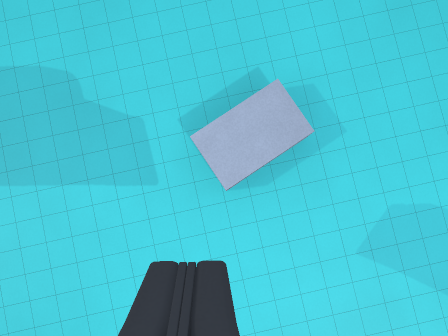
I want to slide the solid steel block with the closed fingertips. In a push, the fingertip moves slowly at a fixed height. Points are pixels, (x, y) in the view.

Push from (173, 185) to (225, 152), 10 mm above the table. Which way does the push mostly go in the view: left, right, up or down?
right

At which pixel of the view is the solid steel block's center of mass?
(250, 137)

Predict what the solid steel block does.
It slides along with almost no turn.
